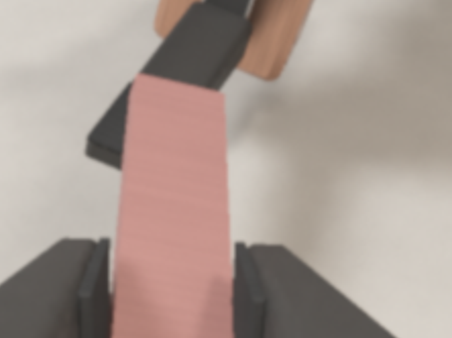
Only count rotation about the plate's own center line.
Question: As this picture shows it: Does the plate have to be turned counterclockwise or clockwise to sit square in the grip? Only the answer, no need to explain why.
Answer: counterclockwise
